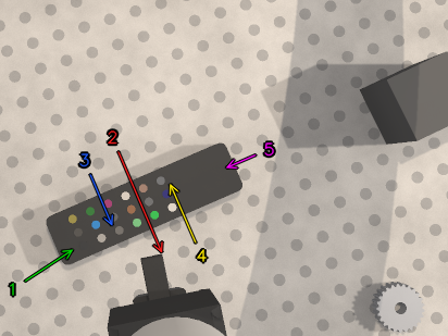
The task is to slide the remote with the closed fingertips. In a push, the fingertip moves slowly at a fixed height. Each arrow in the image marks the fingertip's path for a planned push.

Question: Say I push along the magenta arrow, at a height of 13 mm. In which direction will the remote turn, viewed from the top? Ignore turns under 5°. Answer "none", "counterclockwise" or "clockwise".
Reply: none
